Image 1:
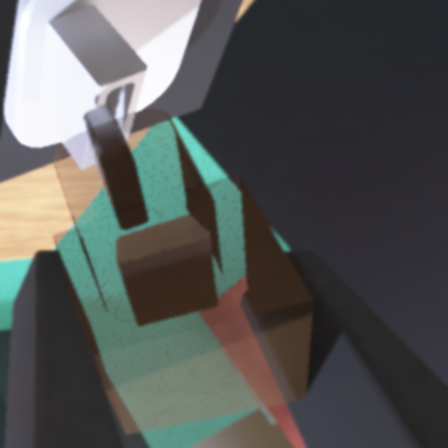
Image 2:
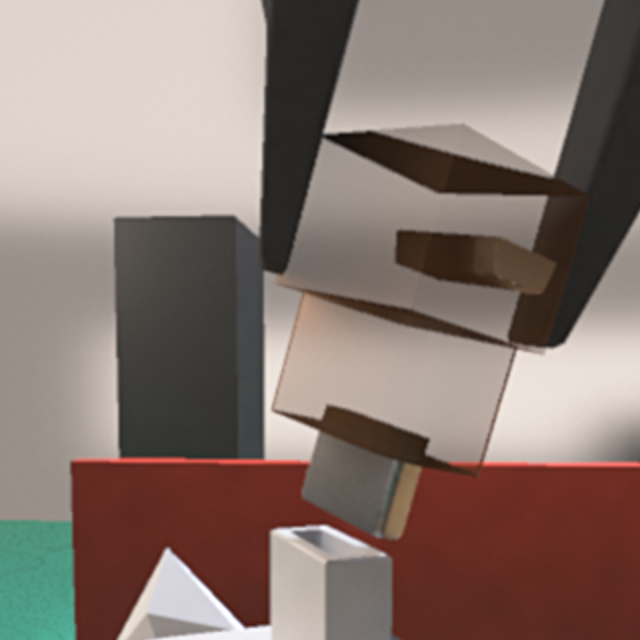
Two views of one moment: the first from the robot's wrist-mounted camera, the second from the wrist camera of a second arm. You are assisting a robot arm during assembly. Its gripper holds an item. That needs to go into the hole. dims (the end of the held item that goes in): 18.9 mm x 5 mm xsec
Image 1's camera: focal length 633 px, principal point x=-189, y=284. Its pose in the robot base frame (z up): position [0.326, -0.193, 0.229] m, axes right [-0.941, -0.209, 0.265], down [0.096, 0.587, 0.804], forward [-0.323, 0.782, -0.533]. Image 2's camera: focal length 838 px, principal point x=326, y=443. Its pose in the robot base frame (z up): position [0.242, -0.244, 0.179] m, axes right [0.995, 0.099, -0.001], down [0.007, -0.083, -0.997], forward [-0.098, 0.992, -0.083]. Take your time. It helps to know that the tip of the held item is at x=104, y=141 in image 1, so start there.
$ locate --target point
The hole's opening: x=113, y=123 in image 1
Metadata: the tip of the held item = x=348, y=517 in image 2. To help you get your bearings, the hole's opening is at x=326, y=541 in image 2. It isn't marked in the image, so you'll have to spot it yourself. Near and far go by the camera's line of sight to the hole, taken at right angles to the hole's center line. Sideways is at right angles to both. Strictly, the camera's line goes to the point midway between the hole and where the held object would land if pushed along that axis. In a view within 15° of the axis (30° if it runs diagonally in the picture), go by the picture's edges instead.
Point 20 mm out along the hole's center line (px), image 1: x=173, y=200
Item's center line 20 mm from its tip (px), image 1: x=137, y=220
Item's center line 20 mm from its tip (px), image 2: x=387, y=379
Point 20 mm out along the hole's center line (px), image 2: x=326, y=397
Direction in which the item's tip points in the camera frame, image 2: [-0.27, 0.96, 0.11]
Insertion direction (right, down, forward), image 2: [0.00, 1.00, 0.08]
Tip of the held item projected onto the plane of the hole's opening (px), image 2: x=348, y=539
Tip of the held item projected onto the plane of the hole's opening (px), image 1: x=95, y=130
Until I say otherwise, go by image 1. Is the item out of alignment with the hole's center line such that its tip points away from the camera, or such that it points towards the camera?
Away
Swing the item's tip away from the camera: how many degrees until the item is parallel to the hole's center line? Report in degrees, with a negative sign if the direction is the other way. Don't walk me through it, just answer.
-13
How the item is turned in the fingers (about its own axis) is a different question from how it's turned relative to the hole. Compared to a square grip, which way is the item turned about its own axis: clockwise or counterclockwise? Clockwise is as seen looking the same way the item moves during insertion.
Counterclockwise
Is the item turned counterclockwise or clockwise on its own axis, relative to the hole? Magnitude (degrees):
16° counterclockwise
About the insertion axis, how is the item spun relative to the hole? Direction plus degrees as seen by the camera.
CCW 16°
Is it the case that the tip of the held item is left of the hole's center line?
Yes
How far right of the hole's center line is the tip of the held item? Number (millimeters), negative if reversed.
-3.0
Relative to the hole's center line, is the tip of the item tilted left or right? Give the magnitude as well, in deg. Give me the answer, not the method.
9° right
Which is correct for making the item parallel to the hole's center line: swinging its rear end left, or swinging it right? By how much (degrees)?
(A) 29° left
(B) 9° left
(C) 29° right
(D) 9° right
D
